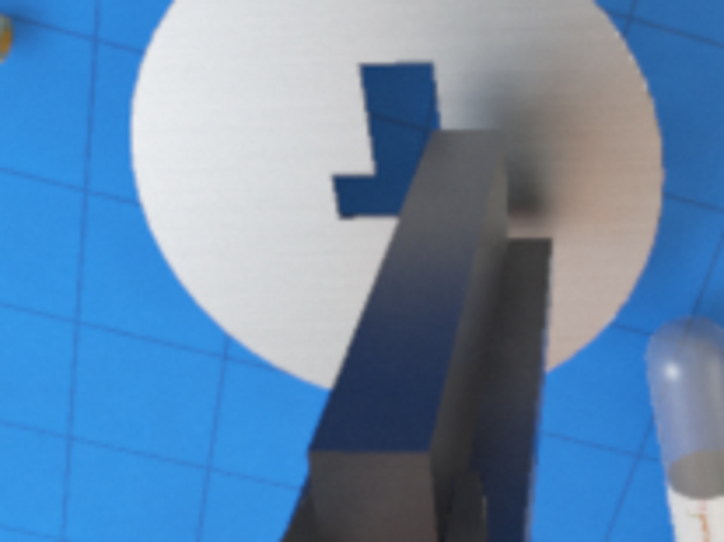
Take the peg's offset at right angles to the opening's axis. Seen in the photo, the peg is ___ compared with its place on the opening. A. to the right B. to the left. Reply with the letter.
A

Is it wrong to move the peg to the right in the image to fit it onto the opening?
Yes

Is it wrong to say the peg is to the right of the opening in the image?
No

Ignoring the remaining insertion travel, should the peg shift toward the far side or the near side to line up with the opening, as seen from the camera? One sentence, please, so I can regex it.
It should shift toward the near side.

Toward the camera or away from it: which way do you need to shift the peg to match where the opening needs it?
Toward
